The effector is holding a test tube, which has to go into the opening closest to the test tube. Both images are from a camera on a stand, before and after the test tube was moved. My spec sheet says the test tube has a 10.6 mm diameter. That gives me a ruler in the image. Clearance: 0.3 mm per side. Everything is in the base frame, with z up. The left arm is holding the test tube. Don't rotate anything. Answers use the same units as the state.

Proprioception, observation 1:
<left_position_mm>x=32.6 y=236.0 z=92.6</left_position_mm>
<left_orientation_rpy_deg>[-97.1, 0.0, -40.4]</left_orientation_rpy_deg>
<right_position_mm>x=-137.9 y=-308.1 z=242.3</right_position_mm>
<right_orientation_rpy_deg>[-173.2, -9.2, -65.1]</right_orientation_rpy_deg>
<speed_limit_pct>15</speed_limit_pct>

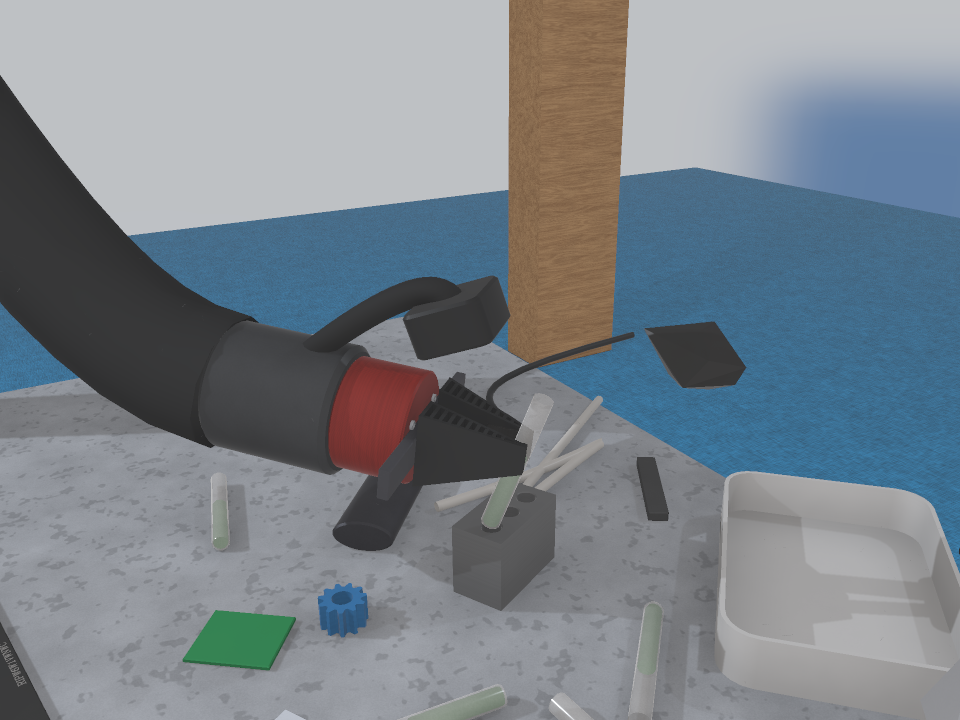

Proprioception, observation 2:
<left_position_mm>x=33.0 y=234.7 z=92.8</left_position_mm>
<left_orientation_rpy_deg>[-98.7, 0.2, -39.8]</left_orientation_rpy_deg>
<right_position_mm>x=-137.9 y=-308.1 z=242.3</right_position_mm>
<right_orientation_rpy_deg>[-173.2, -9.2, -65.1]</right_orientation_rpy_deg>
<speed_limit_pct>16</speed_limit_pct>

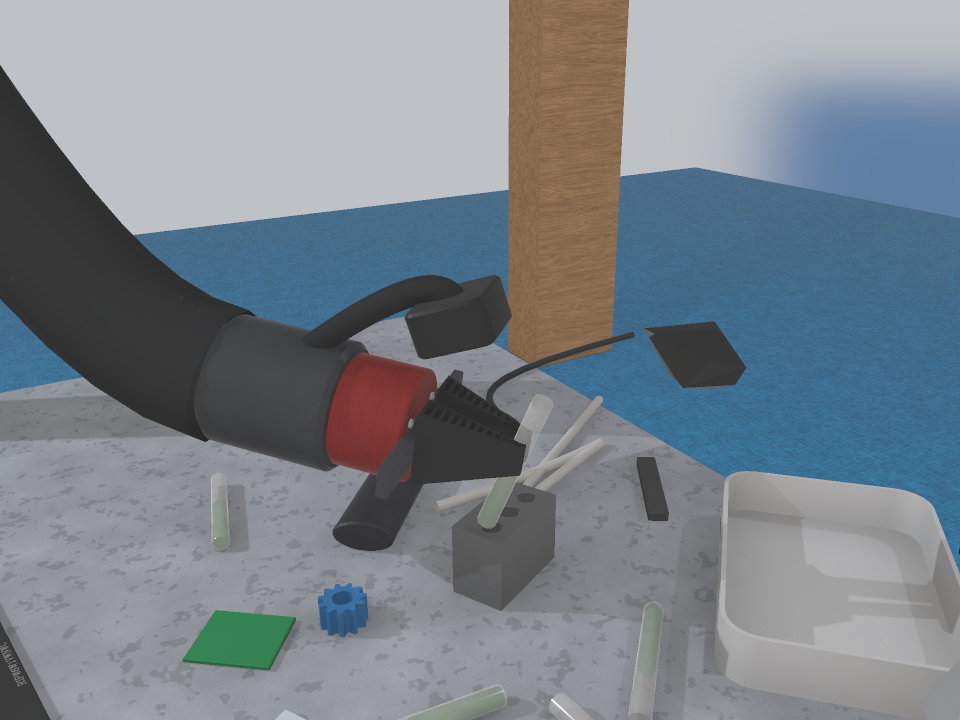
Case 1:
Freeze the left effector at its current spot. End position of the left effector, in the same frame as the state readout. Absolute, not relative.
x=33.0 y=234.7 z=92.8
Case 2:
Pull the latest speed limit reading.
16%
